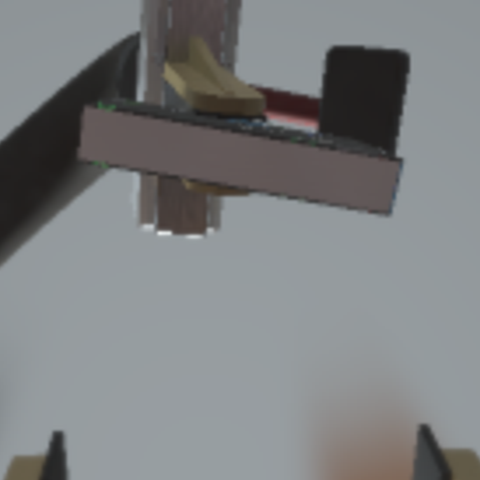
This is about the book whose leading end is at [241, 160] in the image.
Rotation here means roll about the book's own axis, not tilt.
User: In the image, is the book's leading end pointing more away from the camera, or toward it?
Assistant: Toward

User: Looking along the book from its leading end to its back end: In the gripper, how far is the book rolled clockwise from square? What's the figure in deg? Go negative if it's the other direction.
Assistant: 4
